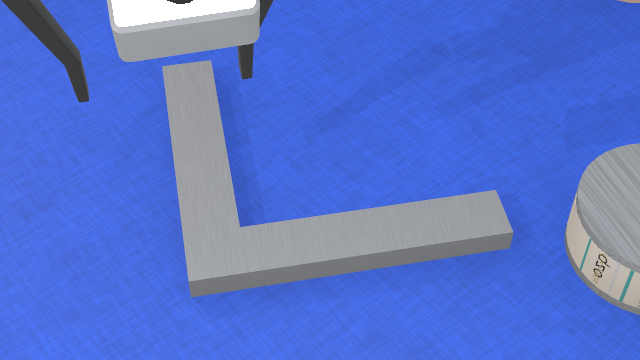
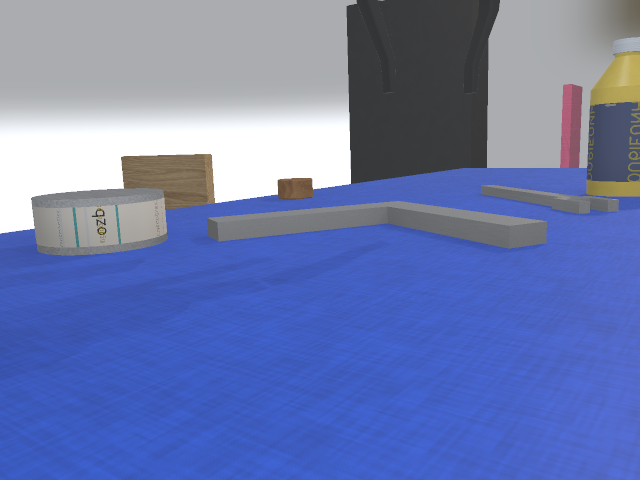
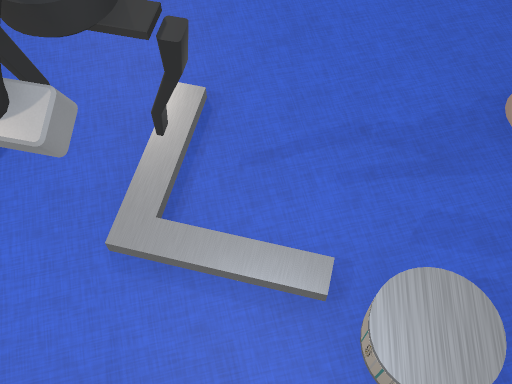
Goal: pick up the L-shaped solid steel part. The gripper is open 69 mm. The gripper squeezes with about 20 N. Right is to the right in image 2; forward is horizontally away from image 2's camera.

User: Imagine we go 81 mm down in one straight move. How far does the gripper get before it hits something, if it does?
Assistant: All the way
